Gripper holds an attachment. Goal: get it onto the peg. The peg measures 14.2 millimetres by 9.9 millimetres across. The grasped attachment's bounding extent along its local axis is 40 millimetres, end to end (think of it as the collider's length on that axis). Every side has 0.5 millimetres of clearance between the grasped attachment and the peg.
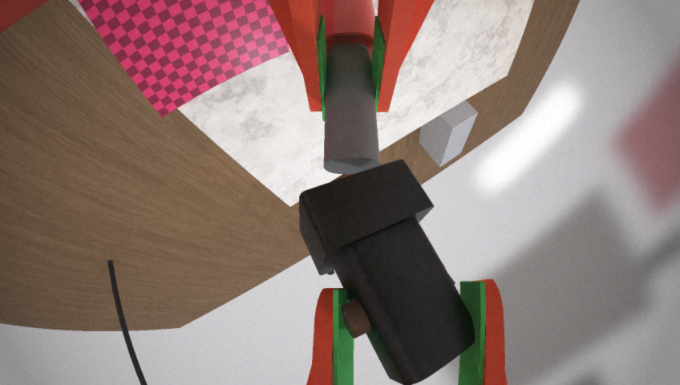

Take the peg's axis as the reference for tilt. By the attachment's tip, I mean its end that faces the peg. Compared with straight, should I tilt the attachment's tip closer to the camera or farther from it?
Closer to the camera.

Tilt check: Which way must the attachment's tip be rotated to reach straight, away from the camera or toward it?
The tip must be rotated 7° toward the camera.
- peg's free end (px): (351, 166)
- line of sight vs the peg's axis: 66°
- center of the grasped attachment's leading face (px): (348, 196)

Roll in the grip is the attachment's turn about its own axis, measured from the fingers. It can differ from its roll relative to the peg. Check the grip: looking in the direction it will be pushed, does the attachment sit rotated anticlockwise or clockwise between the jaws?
It sits rotated clockwise between the jaws.

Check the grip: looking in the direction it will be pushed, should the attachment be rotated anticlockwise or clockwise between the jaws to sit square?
It should be rotated anticlockwise between the jaws.

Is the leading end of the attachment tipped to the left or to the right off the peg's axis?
left

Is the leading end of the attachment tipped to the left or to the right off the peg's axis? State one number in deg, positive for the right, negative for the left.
-25

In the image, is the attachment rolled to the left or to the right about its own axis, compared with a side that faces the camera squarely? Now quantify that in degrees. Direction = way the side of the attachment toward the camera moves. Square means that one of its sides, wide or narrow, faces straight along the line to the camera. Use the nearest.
22° right
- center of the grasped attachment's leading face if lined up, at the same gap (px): (352, 200)

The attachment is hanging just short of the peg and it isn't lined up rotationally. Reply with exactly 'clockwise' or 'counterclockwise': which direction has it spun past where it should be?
clockwise

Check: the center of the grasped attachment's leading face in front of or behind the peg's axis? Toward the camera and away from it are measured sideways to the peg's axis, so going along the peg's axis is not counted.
in front

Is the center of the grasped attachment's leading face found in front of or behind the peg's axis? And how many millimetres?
3 mm in front
